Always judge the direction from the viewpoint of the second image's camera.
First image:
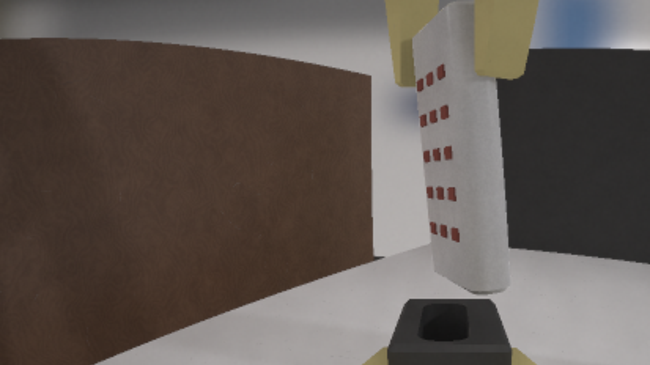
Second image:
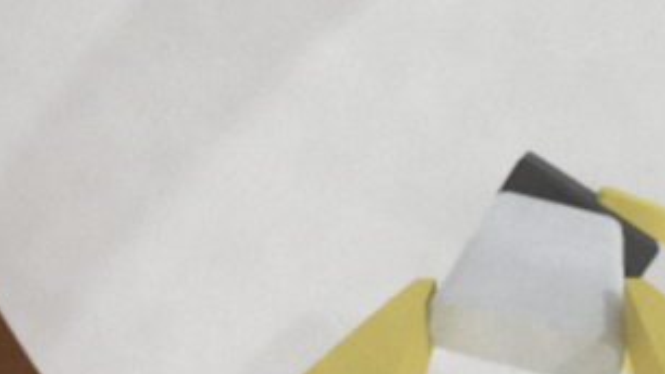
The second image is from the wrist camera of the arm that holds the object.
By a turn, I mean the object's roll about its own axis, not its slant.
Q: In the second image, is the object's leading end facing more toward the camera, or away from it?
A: away

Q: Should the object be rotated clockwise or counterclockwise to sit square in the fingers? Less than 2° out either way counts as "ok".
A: counterclockwise

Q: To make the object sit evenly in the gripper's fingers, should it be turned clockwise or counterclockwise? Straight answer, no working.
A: counterclockwise
